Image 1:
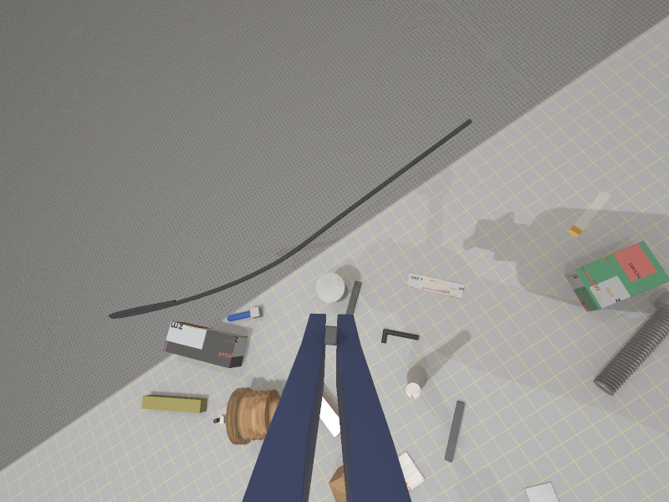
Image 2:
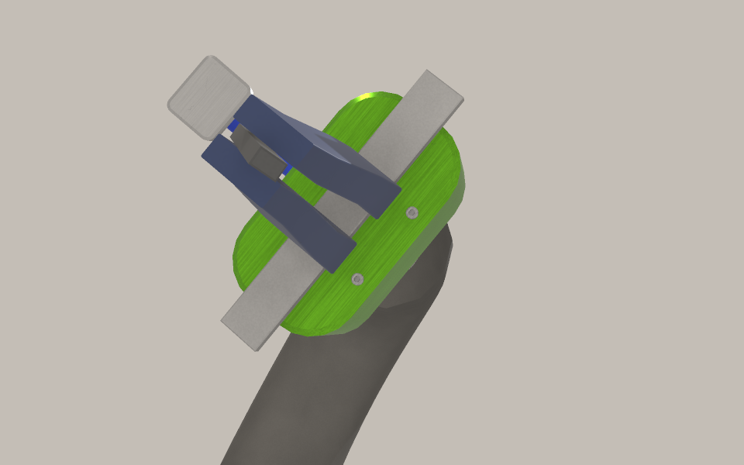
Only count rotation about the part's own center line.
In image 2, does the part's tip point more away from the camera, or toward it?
toward
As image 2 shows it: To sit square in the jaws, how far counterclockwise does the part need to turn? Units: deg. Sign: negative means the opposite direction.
-4.2
